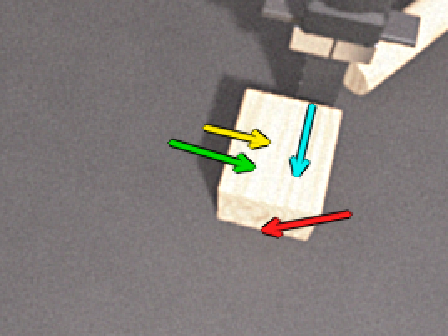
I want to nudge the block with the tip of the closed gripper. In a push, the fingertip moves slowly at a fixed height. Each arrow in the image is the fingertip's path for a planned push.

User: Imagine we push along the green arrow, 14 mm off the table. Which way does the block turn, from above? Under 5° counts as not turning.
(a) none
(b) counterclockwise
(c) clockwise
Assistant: a
